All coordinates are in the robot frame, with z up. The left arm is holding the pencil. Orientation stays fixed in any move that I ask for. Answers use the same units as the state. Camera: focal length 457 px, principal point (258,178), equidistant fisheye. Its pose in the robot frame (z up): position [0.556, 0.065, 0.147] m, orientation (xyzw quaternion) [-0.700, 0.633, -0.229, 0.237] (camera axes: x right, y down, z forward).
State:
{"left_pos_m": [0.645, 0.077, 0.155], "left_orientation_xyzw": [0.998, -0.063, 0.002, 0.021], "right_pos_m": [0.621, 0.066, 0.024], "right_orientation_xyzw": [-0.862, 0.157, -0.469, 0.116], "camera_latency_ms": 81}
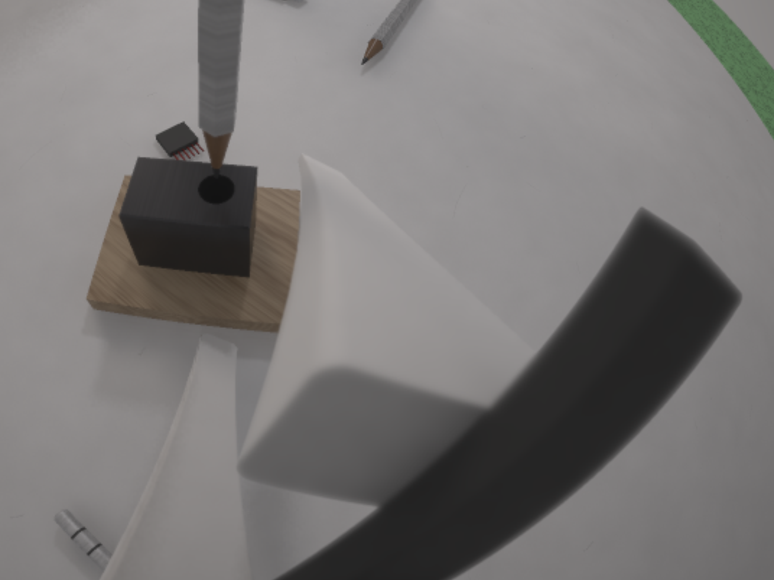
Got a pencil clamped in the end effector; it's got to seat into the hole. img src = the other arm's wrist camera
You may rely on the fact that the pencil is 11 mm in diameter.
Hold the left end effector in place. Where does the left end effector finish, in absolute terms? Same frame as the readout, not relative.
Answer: [0.645, 0.077, 0.155]
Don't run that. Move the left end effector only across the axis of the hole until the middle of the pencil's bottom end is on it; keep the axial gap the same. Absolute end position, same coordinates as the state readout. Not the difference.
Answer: [0.645, 0.077, 0.155]
